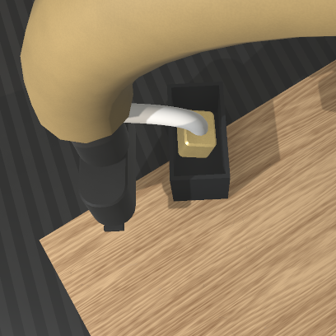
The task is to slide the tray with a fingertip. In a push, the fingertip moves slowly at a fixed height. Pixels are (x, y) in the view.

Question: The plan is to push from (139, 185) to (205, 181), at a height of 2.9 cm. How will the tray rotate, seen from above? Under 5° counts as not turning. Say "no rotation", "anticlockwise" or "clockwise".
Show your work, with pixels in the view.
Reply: In the view, it goes mostly right.
The center of mass is at (197, 144).
The push's line passes below the center of mass.
Pushing right, below the center of mass, turns it counterclockwise.
Answer: anticlockwise
